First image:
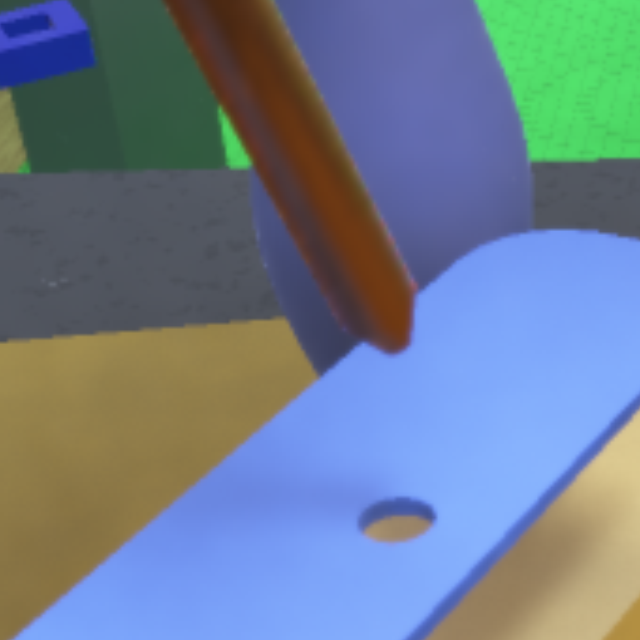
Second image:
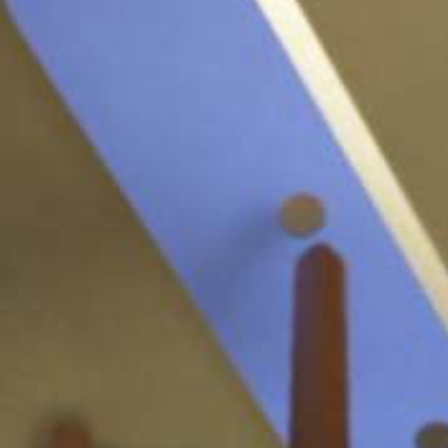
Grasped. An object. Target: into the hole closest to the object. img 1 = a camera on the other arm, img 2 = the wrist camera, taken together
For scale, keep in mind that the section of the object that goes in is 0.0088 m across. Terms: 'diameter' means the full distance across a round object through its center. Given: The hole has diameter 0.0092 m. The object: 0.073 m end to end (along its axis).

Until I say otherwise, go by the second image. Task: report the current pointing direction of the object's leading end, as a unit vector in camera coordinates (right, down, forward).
[0.07, -0.62, 0.78]

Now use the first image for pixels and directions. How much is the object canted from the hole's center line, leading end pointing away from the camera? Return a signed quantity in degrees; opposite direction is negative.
6

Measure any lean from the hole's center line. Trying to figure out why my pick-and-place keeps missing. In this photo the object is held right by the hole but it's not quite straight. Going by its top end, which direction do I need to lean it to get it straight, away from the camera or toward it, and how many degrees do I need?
Away from the camera, 6°

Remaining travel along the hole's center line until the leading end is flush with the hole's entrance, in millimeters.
23.2 mm

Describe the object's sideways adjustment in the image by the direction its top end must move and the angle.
Right, 18°

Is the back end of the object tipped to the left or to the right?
left

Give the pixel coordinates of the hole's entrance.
(396, 519)

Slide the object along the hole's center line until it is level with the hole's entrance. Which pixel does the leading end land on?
(418, 525)

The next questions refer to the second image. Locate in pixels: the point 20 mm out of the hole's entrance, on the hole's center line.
(305, 251)

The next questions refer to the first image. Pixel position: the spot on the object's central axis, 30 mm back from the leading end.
(269, 98)

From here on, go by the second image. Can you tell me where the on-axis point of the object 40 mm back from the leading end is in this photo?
(319, 423)

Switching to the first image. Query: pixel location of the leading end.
(397, 344)

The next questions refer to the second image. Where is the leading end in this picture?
(320, 249)

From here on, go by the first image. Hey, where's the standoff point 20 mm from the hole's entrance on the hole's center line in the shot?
(377, 366)

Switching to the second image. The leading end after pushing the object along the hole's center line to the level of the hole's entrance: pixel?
(315, 208)

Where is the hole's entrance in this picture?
(302, 215)

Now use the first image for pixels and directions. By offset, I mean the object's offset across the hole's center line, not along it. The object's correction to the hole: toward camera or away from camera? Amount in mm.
Away from camera, 1.7 mm.

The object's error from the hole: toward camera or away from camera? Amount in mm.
Toward camera, 1.7 mm.
